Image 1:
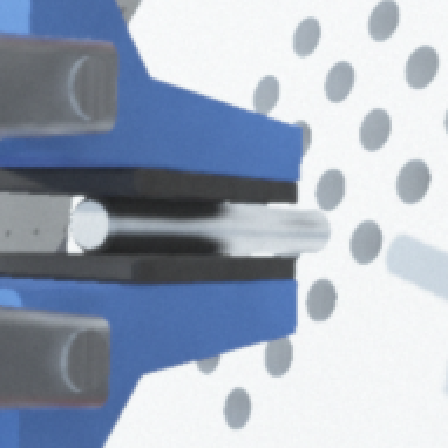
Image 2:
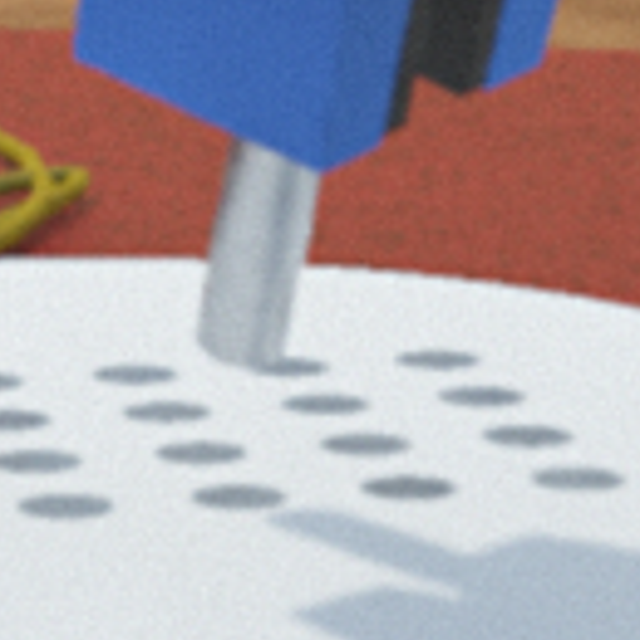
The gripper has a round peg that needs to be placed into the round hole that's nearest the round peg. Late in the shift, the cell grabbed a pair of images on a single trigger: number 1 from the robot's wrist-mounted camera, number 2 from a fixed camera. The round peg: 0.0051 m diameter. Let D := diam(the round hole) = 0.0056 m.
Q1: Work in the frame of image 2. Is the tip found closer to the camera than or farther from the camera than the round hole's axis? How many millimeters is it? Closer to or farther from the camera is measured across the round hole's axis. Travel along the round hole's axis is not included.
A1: 0 mm
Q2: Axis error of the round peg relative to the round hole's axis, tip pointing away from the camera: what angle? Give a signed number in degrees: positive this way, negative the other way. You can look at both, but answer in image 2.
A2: 16.2
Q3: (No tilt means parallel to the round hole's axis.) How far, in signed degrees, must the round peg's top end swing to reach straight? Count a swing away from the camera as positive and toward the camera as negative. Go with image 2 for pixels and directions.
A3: +16.2°
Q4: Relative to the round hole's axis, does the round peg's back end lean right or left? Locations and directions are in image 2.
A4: Right
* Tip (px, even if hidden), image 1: (314, 231)
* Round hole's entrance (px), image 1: (366, 242)
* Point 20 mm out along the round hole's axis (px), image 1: (236, 213)
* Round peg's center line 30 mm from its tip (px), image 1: (148, 226)
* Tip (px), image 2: (238, 349)
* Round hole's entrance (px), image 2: (239, 497)
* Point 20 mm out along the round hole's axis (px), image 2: (243, 138)
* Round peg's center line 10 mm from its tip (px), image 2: (269, 187)
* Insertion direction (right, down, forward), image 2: [0.01, 0.94, 0.35]
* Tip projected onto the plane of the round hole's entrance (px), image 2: (236, 496)
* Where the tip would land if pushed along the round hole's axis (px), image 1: (365, 242)
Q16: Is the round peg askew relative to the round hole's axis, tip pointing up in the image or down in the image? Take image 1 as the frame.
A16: Up
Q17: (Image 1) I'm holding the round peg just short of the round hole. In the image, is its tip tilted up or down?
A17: Up
